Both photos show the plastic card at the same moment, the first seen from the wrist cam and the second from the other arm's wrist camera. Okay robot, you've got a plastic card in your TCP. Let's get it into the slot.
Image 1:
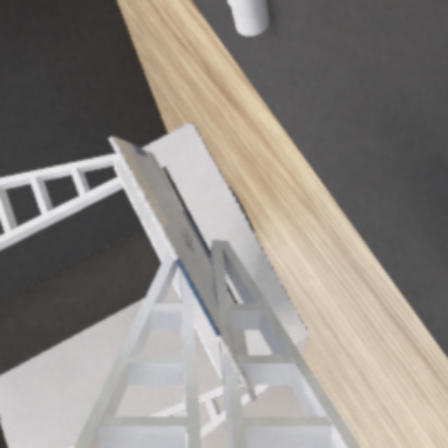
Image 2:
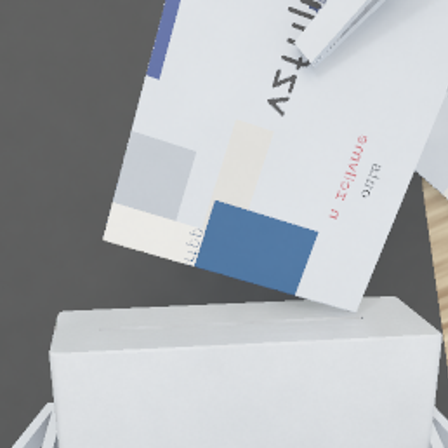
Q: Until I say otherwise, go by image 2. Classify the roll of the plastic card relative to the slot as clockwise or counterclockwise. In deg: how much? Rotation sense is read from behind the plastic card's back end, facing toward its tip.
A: 0°

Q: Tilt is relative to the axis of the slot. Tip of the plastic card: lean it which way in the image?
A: Right

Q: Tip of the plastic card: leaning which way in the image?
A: Left

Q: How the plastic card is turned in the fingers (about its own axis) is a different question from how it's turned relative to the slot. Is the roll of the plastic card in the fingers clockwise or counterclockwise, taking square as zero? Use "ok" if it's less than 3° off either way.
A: Counterclockwise

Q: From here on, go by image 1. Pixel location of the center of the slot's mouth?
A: [202, 241]

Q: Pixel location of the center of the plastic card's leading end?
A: [196, 235]

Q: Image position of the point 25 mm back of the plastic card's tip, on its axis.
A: [193, 242]

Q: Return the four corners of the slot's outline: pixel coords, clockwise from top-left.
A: [160, 169], [166, 166], [246, 318], [240, 322]

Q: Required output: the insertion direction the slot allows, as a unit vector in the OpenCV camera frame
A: [0.18, 0.21, 0.96]

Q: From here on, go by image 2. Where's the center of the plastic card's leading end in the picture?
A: [233, 277]

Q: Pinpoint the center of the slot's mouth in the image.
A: [232, 323]

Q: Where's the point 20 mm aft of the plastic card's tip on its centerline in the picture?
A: [266, 179]

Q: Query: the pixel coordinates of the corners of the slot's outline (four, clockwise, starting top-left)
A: [101, 328], [359, 315], [362, 318], [101, 331]

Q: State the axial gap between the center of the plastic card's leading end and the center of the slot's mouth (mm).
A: 9.7

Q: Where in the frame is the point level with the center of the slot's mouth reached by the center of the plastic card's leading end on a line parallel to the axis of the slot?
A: [233, 323]

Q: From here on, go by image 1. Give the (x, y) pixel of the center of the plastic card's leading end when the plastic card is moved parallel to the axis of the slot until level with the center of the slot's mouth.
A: [201, 242]
